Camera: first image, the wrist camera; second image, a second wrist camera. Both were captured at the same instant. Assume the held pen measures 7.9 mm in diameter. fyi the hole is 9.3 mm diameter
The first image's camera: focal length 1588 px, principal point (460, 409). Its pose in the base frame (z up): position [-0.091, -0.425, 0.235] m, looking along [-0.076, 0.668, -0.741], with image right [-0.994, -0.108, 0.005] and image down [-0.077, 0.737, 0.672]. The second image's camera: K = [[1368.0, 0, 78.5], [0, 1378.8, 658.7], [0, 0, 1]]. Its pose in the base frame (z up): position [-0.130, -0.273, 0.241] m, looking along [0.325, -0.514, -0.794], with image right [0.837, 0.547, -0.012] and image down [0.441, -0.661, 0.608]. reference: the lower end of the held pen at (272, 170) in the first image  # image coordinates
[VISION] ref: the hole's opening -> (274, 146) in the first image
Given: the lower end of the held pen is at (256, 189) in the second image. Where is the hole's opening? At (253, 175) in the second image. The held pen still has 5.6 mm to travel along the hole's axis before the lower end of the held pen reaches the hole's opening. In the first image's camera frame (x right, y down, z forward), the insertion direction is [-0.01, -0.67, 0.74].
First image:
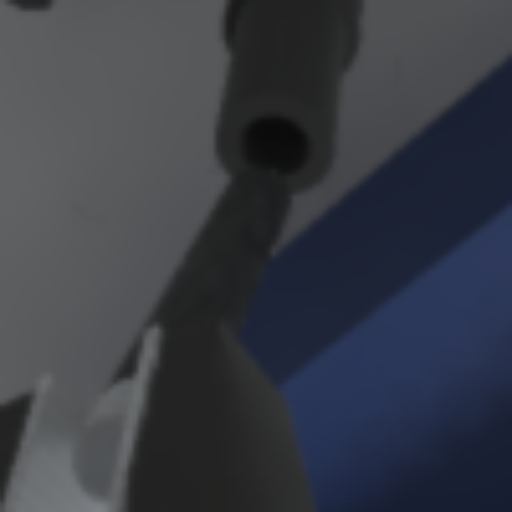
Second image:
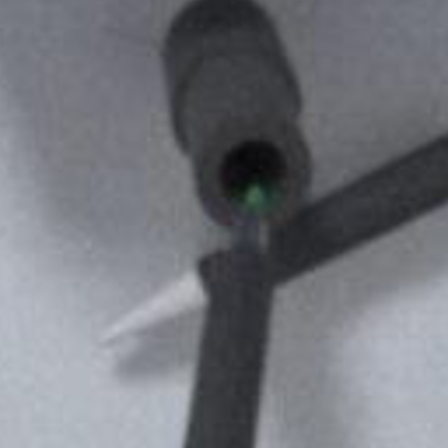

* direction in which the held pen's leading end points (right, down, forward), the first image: [0.00, -0.37, 0.93]
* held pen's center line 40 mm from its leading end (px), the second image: (223, 418)
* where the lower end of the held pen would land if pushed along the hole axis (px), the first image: (275, 146)
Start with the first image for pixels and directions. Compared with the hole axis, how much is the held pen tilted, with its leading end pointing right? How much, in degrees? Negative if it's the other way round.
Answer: 5
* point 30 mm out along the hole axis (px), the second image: (277, 263)
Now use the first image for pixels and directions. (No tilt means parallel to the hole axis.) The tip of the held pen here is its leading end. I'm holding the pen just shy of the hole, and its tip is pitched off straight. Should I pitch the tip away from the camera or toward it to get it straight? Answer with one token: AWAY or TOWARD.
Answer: TOWARD
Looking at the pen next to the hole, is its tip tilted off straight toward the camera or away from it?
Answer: Its tip is tilted off away from the camera.
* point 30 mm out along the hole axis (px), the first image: (253, 290)
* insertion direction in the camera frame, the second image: [0.01, -0.61, 0.79]
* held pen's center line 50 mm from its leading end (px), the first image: (213, 289)
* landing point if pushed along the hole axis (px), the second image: (252, 175)
